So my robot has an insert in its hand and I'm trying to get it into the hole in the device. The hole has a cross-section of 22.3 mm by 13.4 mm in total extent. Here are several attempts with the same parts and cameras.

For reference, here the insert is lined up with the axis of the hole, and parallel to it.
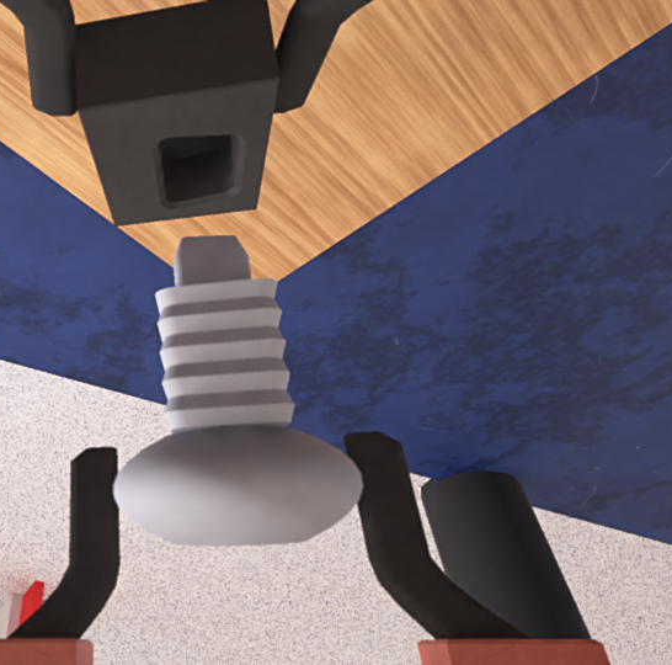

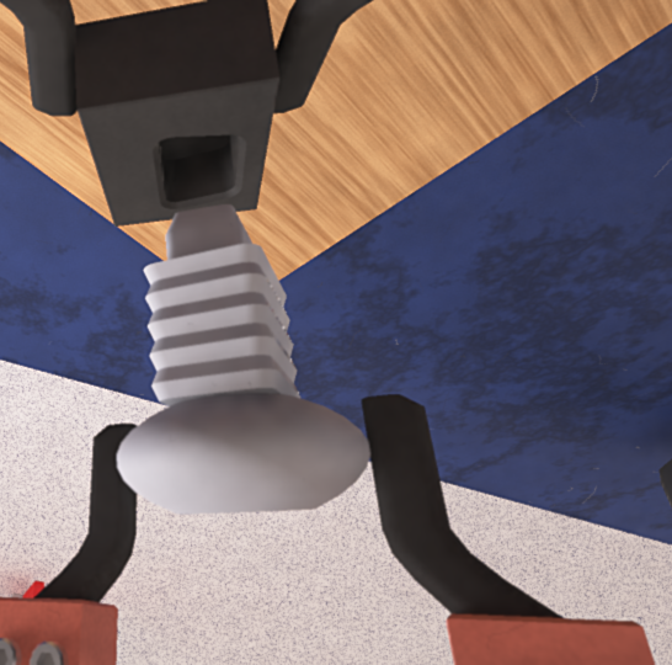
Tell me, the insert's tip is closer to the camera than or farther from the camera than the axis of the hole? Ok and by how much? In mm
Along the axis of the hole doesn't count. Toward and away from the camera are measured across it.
Closer, 2 mm

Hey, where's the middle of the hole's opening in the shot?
(199, 173)

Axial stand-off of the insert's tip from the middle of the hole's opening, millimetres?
12 mm

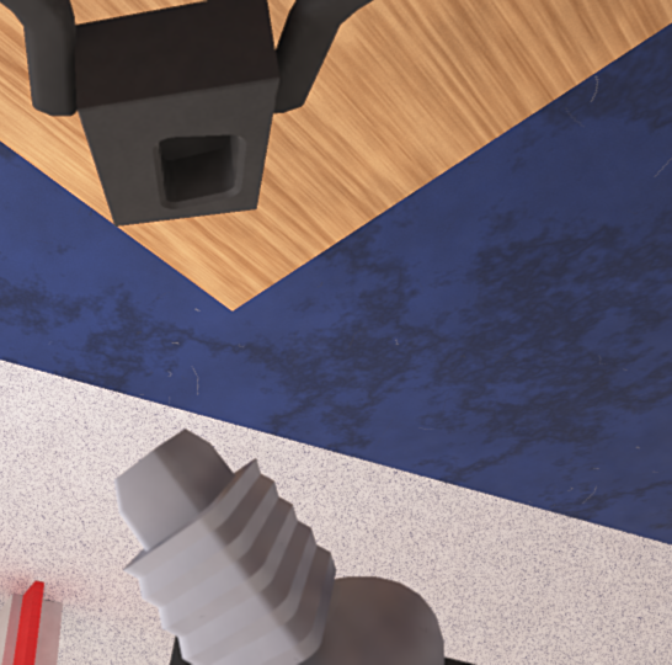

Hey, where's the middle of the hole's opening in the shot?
(199, 173)

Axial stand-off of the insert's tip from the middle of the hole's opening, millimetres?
48 mm
